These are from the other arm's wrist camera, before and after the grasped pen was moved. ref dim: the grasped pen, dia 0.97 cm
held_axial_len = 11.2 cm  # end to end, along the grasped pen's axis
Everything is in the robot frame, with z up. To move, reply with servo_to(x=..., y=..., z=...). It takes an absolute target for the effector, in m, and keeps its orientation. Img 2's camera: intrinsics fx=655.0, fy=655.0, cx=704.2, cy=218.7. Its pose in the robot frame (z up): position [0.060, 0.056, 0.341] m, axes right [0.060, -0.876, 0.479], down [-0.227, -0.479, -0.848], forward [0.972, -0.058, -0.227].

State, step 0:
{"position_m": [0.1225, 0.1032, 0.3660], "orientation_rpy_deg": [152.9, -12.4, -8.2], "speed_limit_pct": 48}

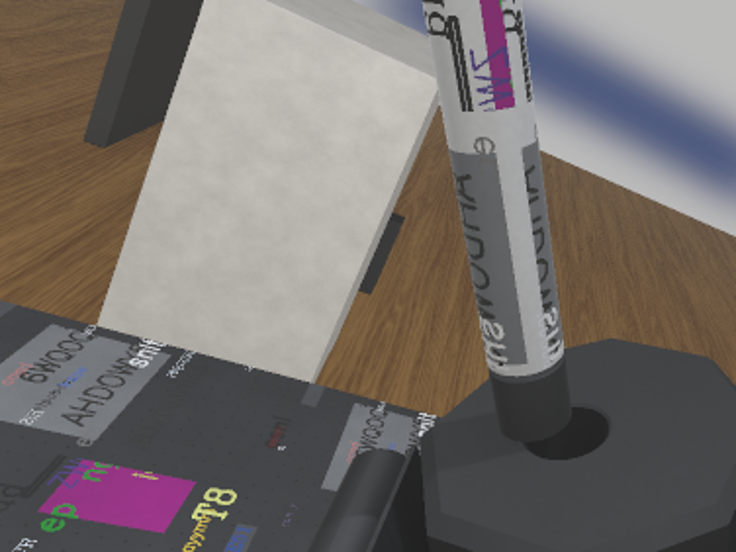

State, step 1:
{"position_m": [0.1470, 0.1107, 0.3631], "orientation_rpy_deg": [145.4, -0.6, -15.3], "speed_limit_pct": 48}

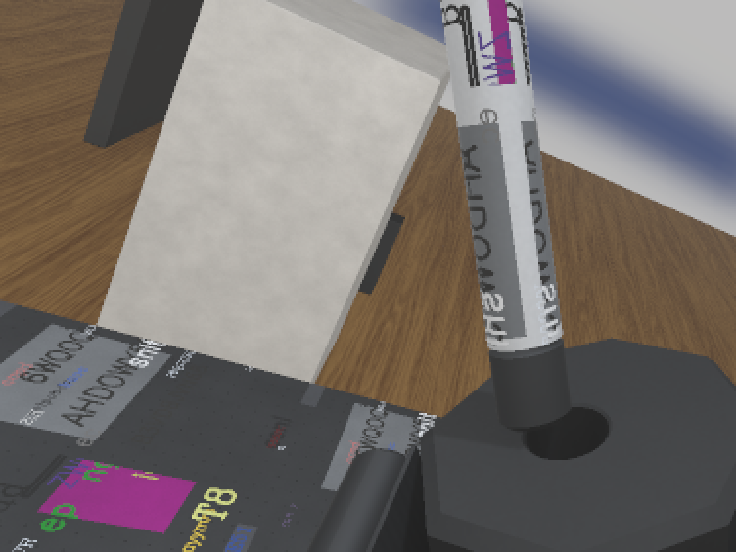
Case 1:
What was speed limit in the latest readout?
48%

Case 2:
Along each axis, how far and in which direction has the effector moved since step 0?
[0.0245, 0.0075, -0.0029]
